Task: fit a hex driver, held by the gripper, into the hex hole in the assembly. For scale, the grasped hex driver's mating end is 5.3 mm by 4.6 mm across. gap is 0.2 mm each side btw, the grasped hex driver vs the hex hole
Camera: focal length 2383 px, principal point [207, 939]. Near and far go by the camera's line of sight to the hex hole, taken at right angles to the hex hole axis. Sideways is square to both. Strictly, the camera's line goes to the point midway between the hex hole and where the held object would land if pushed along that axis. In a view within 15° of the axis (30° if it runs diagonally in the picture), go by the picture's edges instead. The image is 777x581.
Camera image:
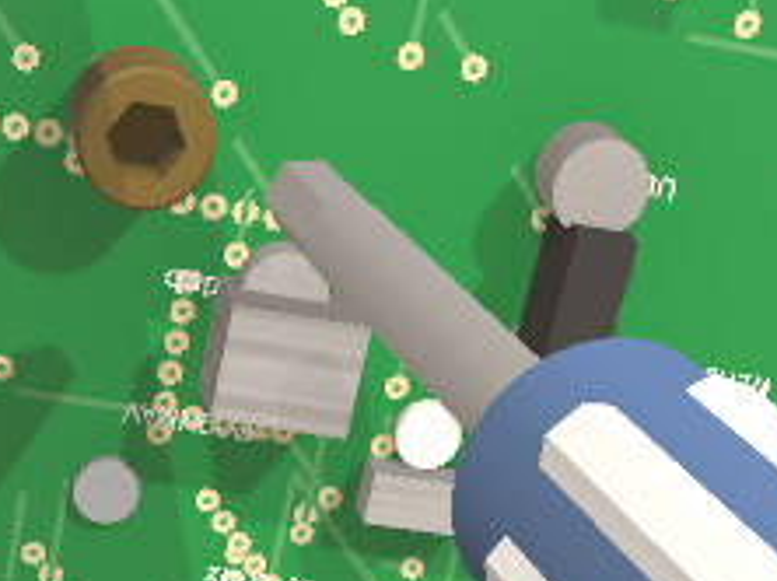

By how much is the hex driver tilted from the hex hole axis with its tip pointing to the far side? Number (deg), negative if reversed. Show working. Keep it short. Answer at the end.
If it were straight, the hex driver would be seen about 17° from end-on
It's seen about 23° from end-on
Its rear end leans 23 - 17 = 6° to the far side, so its tip points to the near side
So: -6

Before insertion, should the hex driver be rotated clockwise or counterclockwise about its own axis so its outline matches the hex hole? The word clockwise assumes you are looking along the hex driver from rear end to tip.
Clockwise

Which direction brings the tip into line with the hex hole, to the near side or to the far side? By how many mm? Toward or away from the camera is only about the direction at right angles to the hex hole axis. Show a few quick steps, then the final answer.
Tip at [300, 195], hex hole at [146, 141]
Gap along the axis ≈ 12.0 mm
Pushed straight in, it lands at [273, 151]
Its miss has a component of 71.7 px to the far side
Scale that way ≈ 14.33 px/mm
Offset = 71.7 / 14.33 = 5.0 mm
So: 5.0 mm to the near side

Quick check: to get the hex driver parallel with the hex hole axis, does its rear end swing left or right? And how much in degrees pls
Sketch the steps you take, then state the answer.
Tip at [300, 195]
50 mm back along its center line: [590, 482]
If it were straight, that would be at [460, 461]
The difference has a component of 109.4 px right
At about 20.84 px/mm, that's 109.4 / 20.84 = 5.2 mm
Its rear end leans asin(5.2 / 50) = 6° that way, so its tip points left
So: 6 degrees left
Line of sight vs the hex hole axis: 14 degrees
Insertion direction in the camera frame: [-0.12, -0.52, 0.84]
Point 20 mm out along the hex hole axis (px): [178, 217]
